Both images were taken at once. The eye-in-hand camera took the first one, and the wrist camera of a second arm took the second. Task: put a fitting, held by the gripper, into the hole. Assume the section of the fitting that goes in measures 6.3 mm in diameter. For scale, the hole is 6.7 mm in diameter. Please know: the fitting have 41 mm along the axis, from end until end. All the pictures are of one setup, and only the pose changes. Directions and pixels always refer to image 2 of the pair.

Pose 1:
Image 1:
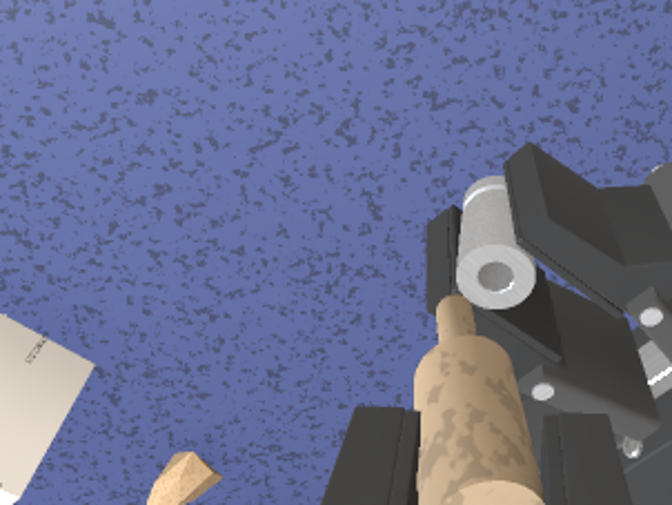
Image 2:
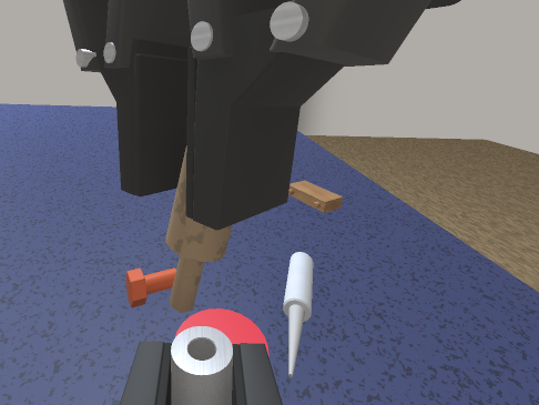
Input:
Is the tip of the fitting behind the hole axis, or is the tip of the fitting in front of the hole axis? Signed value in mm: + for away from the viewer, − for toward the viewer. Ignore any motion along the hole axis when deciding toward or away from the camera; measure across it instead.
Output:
5

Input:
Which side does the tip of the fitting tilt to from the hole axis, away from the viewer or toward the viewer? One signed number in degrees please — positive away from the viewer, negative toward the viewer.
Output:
2

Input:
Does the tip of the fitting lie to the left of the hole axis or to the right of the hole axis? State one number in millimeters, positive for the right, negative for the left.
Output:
-5

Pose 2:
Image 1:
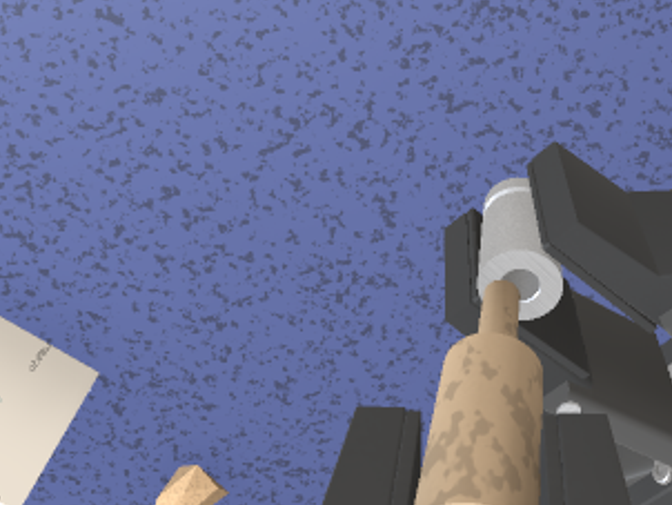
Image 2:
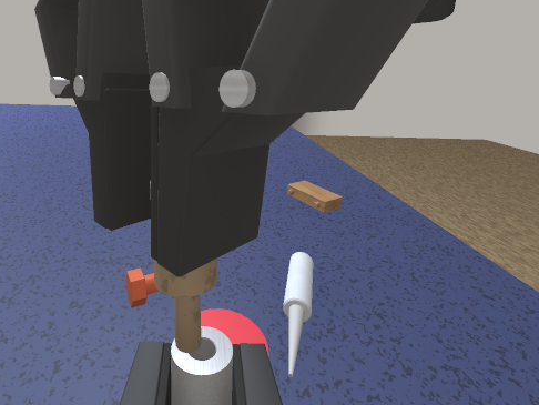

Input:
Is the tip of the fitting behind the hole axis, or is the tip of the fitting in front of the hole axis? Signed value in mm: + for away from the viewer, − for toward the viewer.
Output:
1

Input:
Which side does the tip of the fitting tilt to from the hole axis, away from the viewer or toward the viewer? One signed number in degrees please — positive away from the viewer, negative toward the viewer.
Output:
-3

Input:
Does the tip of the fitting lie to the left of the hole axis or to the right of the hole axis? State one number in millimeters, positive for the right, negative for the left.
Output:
-3

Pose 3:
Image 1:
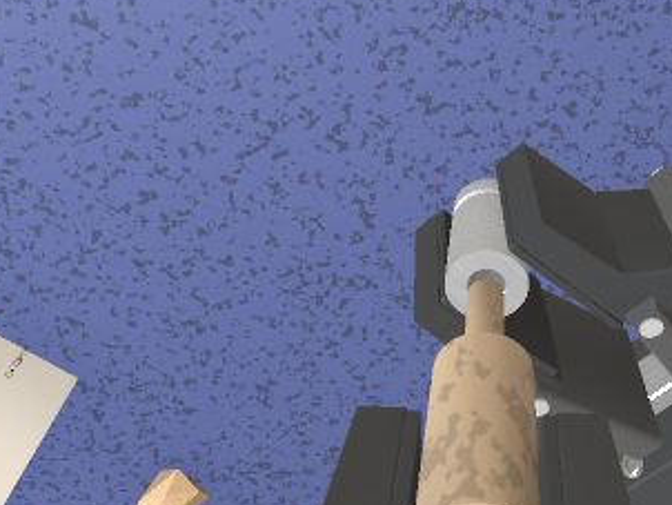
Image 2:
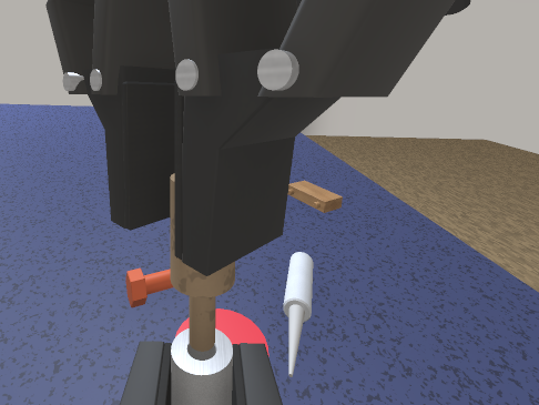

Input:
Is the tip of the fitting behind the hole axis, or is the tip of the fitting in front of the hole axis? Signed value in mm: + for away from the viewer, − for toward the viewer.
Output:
0

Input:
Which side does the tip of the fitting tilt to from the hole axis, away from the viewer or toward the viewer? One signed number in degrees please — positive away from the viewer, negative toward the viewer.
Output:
0

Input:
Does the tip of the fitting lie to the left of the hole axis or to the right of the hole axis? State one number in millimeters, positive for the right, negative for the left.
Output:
0

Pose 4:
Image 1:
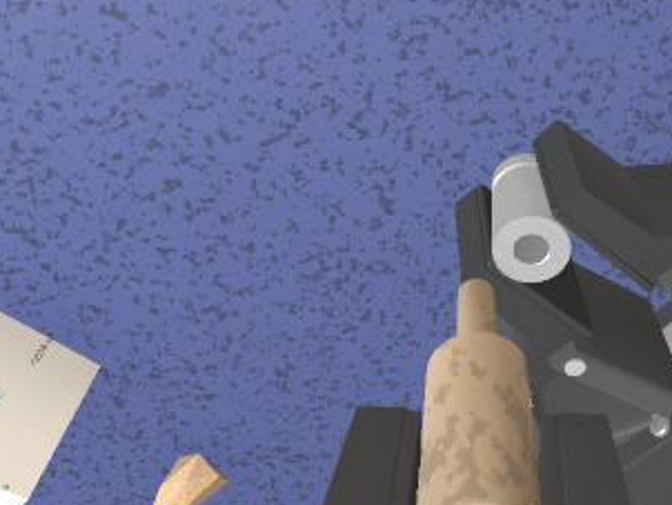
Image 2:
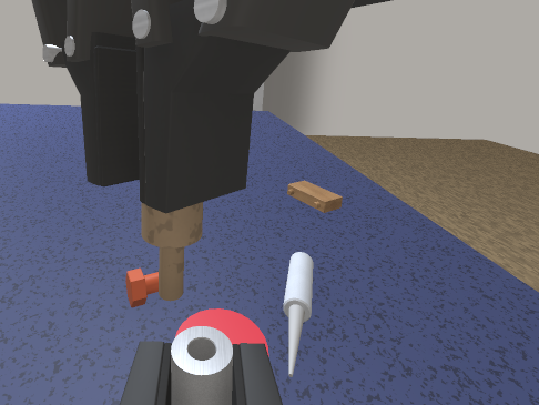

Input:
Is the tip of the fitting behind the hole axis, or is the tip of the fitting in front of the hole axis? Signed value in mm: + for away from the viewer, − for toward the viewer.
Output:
7

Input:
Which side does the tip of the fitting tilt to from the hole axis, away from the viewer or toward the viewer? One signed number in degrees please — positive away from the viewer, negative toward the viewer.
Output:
1

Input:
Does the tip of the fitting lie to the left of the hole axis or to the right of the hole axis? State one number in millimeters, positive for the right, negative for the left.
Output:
-8

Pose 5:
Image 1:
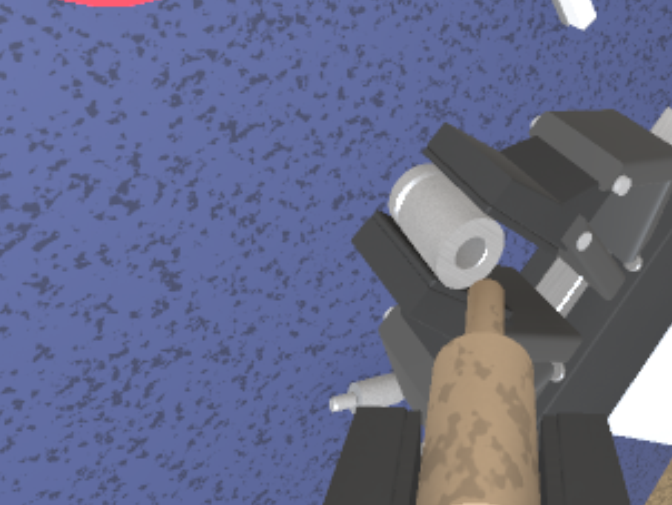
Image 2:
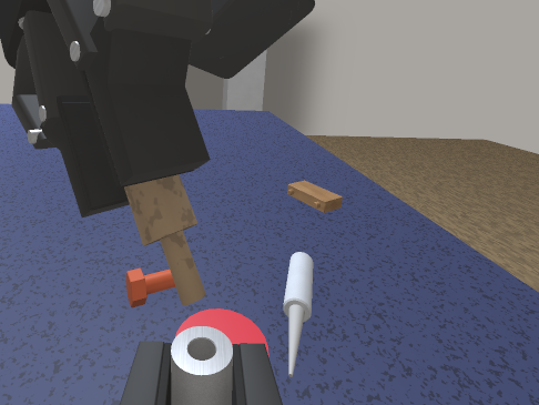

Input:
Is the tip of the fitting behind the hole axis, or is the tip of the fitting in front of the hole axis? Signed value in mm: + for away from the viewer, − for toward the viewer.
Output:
3

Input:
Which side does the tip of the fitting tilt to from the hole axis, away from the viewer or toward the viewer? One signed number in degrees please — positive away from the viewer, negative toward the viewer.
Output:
-24

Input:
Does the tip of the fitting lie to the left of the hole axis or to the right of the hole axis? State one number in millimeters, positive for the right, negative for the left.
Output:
-2

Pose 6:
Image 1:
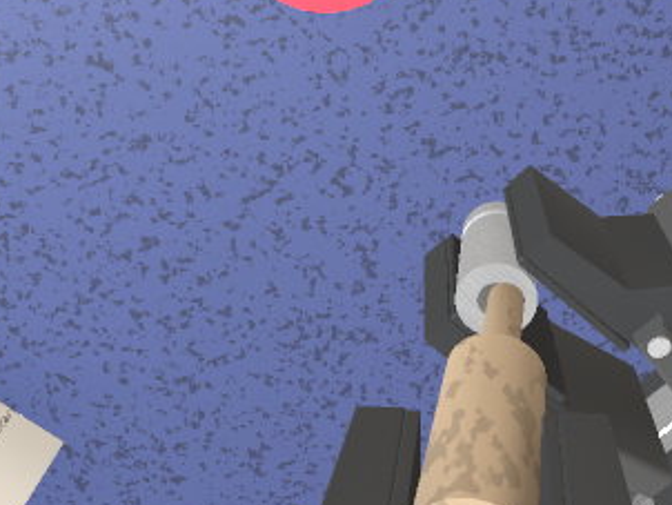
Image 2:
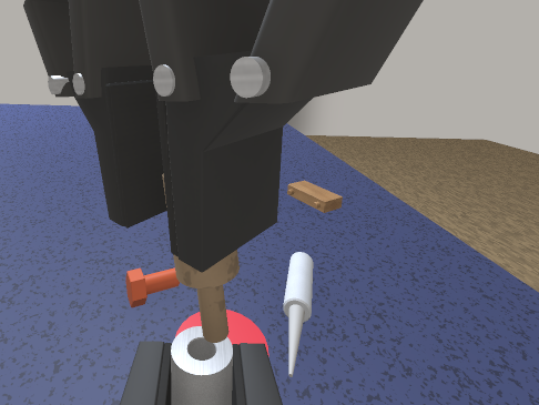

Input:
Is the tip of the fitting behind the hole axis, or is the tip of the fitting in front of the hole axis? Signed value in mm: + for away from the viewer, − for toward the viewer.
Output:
1

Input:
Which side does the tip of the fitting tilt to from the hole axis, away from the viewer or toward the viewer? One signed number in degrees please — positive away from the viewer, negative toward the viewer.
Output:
-1

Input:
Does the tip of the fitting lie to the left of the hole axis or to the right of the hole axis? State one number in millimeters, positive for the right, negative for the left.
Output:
3
